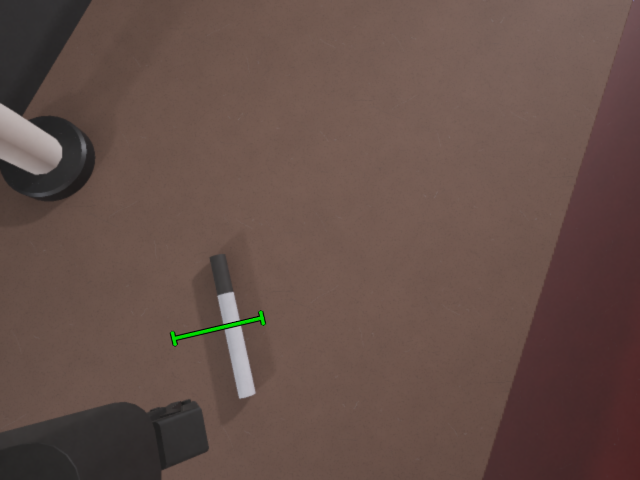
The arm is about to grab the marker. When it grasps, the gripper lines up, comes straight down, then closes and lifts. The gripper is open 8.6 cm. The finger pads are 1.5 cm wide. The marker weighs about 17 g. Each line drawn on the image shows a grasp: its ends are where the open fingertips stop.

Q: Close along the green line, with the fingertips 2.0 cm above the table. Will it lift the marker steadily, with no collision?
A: No
